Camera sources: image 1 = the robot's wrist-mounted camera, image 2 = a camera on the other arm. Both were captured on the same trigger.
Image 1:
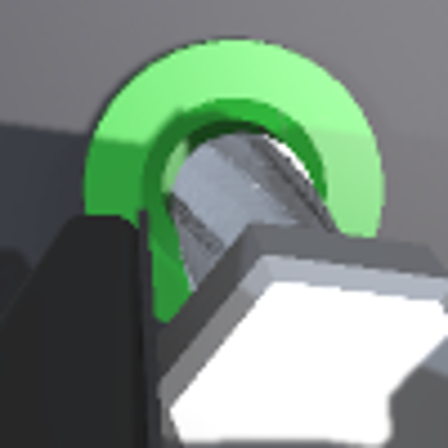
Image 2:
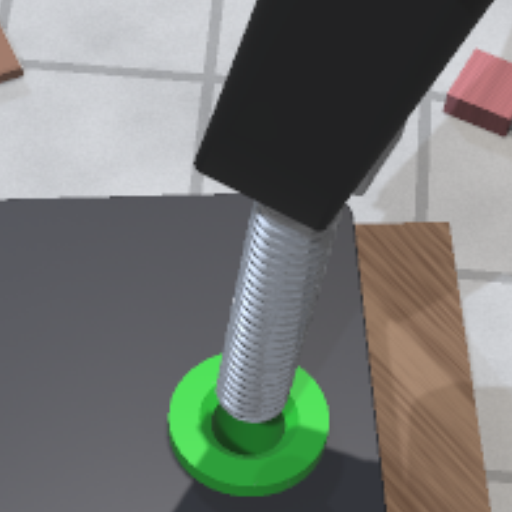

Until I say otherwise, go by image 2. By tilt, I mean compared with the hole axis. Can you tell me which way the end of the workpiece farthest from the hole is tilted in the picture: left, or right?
Right
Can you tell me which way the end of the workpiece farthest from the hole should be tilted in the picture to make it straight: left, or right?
Left
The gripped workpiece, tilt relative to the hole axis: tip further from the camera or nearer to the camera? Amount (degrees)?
1° further
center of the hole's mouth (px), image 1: [233, 190]
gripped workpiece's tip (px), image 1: [240, 199]
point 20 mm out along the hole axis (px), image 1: [252, 217]
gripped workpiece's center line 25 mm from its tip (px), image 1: [265, 260]
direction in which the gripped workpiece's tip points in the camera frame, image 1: [-0.02, -0.21, 0.98]
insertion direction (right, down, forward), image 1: [-0.02, -0.14, 0.99]
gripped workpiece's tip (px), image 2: [251, 392]
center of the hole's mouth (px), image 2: [248, 417]
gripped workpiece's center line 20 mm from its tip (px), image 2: [269, 320]
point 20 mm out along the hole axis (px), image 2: [257, 345]
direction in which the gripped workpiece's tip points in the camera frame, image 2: [-0.06, 0.41, 0.91]
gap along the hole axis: 7 mm
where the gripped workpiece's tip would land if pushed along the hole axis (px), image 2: [249, 416]
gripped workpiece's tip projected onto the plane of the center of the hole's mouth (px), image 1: [233, 190]
